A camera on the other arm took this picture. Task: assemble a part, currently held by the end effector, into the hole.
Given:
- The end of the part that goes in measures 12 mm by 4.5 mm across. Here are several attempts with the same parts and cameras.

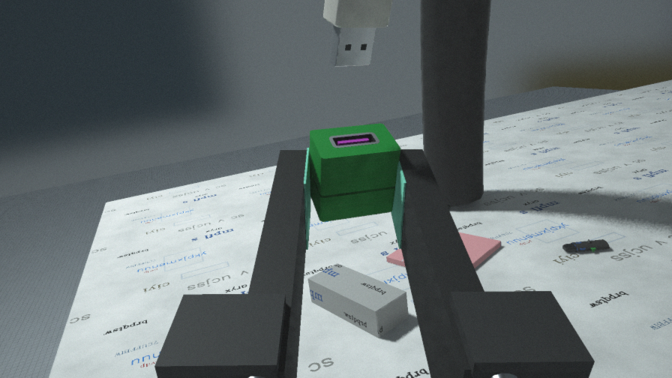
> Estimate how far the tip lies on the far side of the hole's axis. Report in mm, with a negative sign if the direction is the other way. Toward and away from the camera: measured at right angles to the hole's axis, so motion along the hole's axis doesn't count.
15.0

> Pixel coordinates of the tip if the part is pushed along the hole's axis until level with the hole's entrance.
(346, 116)

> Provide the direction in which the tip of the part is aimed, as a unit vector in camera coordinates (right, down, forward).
[-0.13, 0.83, 0.54]

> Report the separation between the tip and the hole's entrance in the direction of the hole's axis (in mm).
17.7 mm

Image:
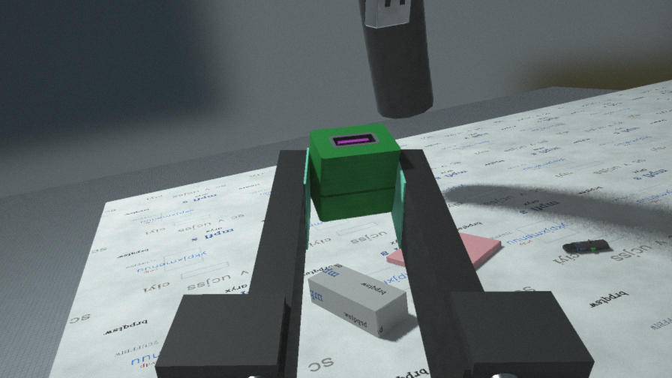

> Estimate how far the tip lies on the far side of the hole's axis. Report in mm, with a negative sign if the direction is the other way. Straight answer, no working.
1.7

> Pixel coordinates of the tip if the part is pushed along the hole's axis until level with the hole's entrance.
(375, 138)

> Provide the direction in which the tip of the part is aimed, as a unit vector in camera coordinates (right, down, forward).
[-0.01, 0.86, 0.50]

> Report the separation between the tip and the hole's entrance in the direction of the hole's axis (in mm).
34.1 mm

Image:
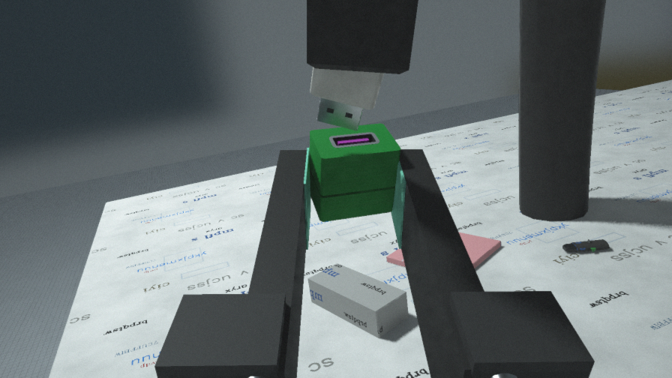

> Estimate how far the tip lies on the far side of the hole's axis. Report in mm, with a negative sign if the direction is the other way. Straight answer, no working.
-1.5

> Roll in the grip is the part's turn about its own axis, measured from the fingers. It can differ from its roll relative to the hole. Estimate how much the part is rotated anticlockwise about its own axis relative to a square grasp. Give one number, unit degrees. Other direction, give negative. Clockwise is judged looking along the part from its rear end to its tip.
-4.1

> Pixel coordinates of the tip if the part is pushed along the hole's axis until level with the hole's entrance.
(337, 141)

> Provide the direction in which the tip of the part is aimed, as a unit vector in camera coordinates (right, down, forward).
[-0.13, 0.54, 0.83]

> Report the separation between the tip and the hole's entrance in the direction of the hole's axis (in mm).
6.9 mm

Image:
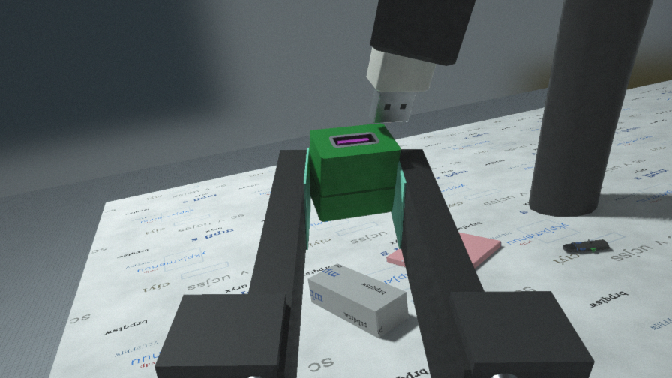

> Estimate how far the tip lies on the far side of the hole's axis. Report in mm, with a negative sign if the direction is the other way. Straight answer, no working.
11.6

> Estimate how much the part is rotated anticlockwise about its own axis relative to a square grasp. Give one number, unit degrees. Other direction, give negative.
28.9

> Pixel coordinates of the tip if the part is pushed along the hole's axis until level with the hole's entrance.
(387, 124)

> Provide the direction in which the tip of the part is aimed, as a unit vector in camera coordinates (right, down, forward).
[-0.15, 0.78, 0.61]

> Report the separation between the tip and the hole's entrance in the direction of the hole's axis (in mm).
1.8 mm

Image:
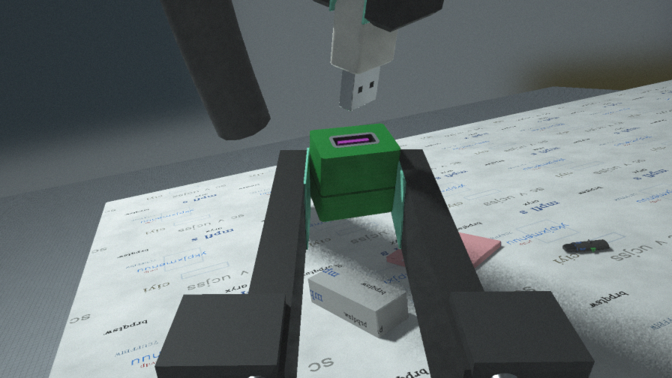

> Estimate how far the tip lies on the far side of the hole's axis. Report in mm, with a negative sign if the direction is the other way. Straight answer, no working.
2.1

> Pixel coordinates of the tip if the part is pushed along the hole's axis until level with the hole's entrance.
(355, 136)

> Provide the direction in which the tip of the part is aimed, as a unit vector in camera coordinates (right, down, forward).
[-0.08, 0.81, 0.58]

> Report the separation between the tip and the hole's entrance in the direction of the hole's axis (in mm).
11.0 mm

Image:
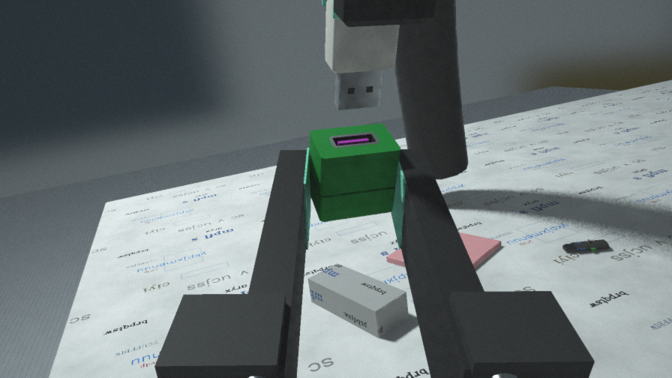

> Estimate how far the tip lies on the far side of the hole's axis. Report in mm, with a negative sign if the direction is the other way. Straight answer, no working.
0.0

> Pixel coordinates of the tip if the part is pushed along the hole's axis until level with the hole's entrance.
(354, 139)

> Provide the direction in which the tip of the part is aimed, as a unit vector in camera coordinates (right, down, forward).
[-0.04, 0.81, 0.59]

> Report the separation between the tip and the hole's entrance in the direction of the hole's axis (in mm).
11.3 mm

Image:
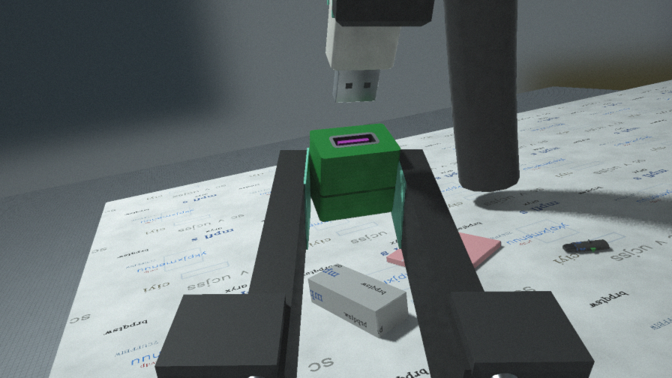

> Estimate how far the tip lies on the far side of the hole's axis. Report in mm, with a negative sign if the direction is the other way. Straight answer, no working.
4.0

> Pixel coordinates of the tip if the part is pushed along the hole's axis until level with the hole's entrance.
(351, 133)

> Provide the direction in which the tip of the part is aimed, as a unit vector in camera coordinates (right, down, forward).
[-0.09, 0.70, 0.70]

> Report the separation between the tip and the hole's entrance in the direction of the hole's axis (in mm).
11.7 mm

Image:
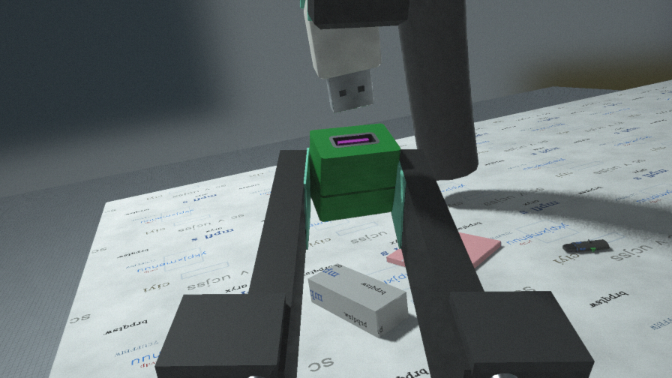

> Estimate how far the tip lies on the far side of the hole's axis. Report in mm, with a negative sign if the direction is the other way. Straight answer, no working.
0.8

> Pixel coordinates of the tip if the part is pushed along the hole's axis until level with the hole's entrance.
(350, 138)

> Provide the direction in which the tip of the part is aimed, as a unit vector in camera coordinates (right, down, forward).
[0.14, 0.78, 0.62]

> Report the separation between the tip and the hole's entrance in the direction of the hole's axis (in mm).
10.8 mm
